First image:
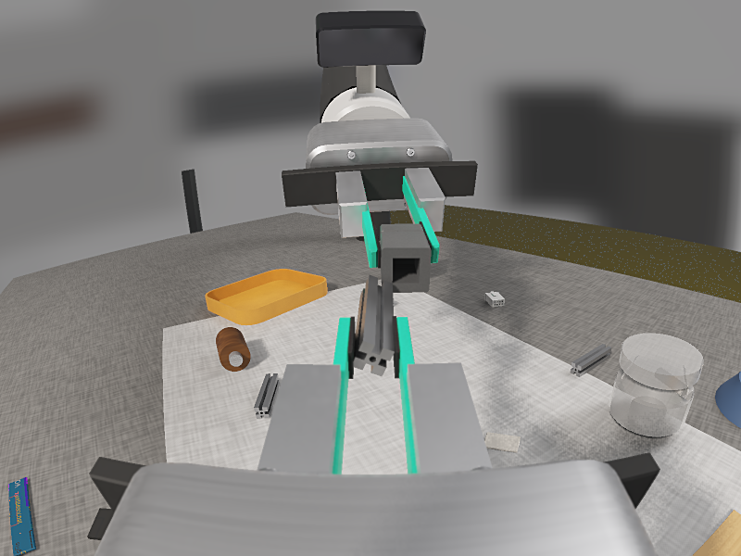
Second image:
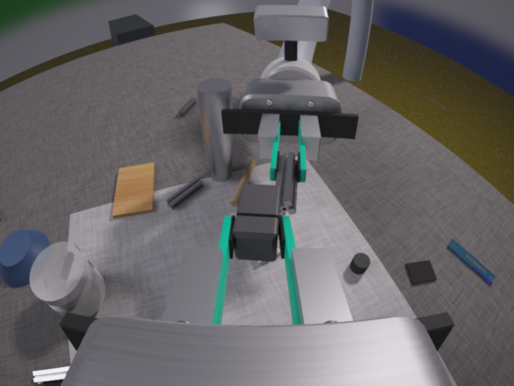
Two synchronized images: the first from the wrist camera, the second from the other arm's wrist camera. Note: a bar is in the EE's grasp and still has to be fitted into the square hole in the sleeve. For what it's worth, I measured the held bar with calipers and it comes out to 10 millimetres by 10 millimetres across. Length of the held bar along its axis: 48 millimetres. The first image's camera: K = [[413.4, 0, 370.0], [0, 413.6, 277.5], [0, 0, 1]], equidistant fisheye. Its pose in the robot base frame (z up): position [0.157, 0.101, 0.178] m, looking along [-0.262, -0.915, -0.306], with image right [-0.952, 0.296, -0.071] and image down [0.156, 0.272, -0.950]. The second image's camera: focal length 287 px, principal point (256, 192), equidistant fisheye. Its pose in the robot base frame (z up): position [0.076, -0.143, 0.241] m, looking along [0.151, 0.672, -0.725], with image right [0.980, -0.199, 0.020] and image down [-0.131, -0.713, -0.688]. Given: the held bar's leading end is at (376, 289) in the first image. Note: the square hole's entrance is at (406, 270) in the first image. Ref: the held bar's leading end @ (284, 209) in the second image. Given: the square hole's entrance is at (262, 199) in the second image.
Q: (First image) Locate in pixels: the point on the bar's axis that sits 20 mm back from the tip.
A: (375, 313)

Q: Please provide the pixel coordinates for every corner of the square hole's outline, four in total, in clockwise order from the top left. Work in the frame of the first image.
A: (392, 258), (420, 258), (419, 282), (392, 283)

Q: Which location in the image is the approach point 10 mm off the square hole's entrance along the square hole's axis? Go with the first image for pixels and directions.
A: (408, 281)

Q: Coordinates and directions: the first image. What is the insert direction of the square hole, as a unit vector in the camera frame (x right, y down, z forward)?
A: [0.00, -0.41, 0.91]

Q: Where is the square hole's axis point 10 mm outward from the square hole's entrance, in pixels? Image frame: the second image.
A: (263, 187)

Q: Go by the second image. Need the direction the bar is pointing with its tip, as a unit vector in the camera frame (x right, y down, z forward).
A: [-0.14, 0.64, -0.75]

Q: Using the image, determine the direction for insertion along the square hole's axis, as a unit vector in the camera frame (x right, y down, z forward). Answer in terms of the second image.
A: [-0.11, 0.64, -0.76]

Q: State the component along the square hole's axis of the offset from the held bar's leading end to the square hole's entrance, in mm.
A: 1.2

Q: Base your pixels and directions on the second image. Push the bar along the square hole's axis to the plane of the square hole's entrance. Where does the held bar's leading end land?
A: (284, 210)

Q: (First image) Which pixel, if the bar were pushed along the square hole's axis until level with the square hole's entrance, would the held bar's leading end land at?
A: (376, 288)

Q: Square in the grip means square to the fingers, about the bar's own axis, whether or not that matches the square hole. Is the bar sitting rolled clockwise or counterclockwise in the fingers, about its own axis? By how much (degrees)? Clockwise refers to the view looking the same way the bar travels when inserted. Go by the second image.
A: 22° clockwise

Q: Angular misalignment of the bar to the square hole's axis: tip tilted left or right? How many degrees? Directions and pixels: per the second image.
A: 2° left

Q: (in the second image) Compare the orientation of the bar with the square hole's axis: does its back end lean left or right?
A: right

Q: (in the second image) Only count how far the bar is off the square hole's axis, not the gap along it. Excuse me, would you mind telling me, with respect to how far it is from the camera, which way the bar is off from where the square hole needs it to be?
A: Too far from the camera

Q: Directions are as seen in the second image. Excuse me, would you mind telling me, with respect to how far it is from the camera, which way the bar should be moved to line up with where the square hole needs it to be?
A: Nearer the camera

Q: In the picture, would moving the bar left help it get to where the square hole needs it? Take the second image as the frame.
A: Yes

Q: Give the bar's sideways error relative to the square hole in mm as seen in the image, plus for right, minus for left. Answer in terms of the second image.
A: +12.3 mm

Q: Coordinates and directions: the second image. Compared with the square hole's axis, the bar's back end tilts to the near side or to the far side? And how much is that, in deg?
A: 0°

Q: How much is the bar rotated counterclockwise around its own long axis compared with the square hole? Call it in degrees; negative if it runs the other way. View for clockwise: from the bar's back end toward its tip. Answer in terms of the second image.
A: -22

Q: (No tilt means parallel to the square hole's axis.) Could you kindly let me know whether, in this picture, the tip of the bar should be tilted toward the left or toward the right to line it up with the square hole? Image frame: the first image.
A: The tip should be tilted toward the left.

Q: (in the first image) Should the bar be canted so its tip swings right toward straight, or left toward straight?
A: Left
